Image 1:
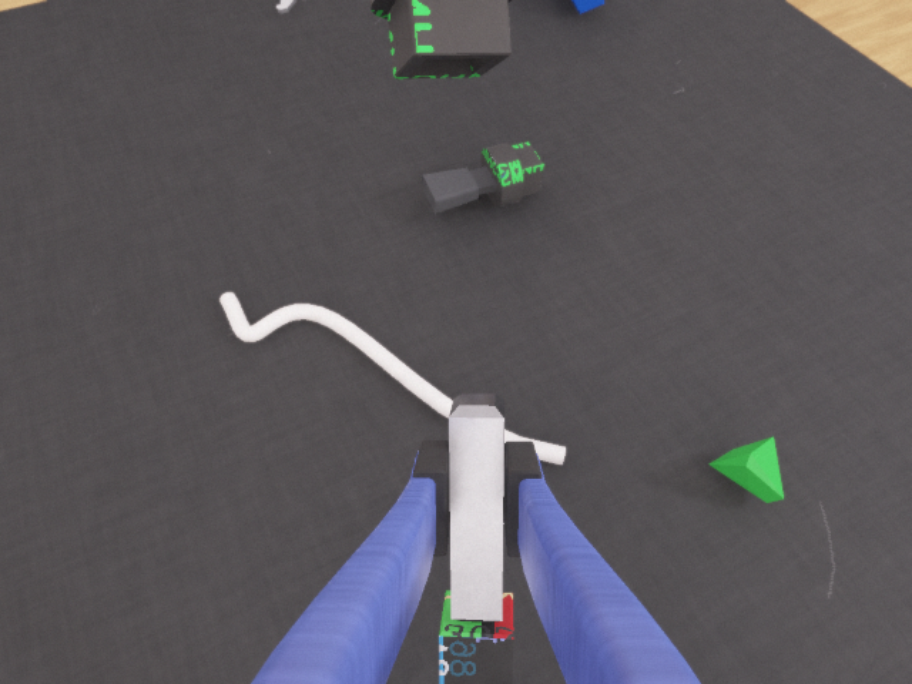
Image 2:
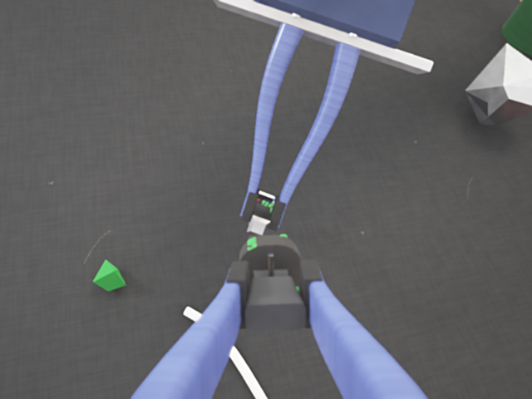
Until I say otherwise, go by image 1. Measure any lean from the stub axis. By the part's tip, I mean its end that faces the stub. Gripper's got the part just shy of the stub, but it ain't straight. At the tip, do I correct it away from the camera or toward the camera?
Away
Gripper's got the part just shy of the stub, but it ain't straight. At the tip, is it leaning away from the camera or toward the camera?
Toward
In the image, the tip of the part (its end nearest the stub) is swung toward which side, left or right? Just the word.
right
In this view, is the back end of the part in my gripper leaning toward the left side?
Yes
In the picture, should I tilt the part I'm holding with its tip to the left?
Yes
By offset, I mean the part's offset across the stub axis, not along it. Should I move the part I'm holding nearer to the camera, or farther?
I should move it farther.
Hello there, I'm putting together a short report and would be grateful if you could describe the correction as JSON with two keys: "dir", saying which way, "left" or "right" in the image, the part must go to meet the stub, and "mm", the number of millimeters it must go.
{"dir": "right", "mm": 5}
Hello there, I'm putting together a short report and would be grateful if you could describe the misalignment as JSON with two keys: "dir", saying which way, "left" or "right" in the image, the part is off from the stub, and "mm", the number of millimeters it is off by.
{"dir": "left", "mm": 5}
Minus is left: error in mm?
-5 mm
